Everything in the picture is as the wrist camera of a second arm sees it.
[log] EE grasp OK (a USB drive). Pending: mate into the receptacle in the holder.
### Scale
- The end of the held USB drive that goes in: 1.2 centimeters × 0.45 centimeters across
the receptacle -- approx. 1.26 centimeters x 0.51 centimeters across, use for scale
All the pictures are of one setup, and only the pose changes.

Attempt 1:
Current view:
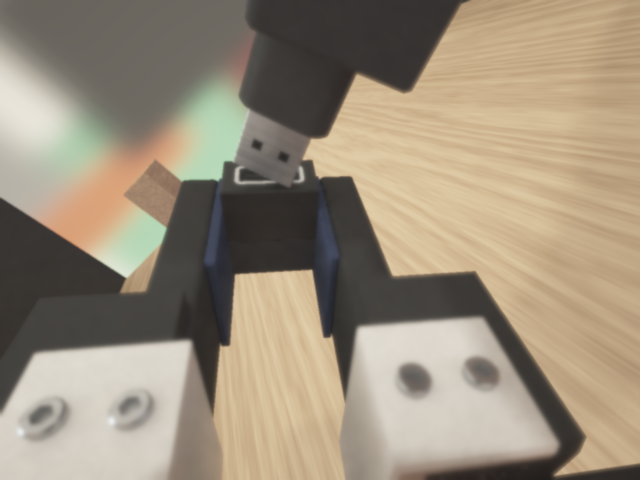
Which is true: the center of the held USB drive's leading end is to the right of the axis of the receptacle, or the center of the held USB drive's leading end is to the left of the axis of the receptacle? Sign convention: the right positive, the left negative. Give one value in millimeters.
-1.0
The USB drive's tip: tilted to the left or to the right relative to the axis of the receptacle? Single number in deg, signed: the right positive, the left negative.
-20
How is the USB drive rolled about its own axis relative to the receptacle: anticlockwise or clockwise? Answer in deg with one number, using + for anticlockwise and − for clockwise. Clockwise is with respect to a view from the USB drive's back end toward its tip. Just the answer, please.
-17
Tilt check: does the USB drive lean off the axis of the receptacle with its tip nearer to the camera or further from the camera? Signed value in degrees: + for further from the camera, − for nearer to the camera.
0
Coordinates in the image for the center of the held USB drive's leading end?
x=264, y=170
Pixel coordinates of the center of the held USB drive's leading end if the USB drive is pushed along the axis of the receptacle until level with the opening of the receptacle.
x=264, y=180

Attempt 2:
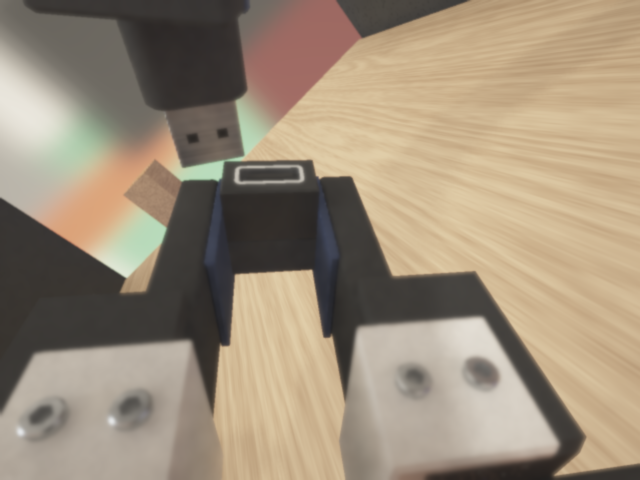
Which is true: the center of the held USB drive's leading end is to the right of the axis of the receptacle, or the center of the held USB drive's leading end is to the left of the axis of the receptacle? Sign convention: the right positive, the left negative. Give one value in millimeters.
-10.9
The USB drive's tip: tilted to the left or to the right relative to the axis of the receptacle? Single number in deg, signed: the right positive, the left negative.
3
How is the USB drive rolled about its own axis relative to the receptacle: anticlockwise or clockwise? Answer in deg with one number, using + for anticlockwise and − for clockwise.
14
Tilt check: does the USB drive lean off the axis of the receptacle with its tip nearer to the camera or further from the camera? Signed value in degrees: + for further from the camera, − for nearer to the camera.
1
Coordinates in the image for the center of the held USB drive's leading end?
x=212, y=156
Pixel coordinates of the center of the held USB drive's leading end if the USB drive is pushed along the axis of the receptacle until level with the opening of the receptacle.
x=215, y=176

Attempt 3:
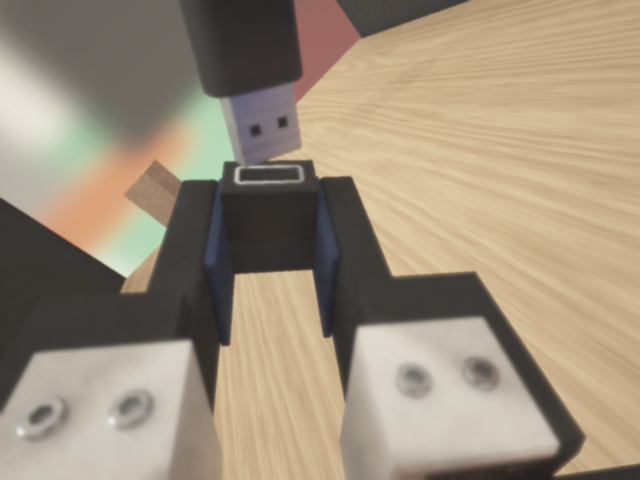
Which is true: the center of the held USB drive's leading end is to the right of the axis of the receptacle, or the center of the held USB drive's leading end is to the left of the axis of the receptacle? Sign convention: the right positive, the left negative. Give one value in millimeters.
0.2
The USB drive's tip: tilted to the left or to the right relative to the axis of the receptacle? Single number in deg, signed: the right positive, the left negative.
8
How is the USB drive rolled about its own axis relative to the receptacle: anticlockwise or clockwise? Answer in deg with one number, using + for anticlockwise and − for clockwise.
28
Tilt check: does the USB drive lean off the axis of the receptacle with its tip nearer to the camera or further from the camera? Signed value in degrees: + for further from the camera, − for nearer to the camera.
-10
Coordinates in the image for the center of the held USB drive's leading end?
x=269, y=155
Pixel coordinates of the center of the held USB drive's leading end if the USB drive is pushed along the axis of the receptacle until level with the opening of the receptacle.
x=271, y=187
